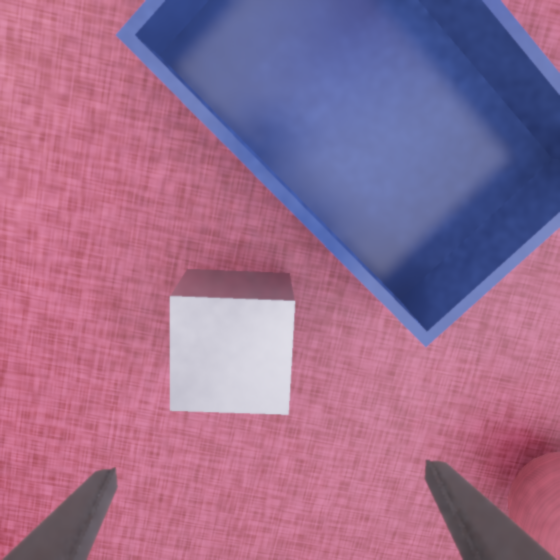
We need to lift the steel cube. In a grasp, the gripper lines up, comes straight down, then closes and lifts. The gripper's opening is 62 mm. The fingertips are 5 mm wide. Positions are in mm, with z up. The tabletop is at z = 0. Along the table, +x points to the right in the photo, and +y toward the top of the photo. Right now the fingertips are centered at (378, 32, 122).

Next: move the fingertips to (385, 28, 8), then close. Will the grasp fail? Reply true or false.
true

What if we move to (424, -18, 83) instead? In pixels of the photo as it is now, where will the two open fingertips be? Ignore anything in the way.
(319, 547) and (529, 541)

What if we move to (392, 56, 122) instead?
(182, 366) and (504, 359)

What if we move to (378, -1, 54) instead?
(177, 446) and (362, 441)

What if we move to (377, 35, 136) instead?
(89, 511) and (443, 501)

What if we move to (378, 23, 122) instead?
(120, 517) and (421, 509)
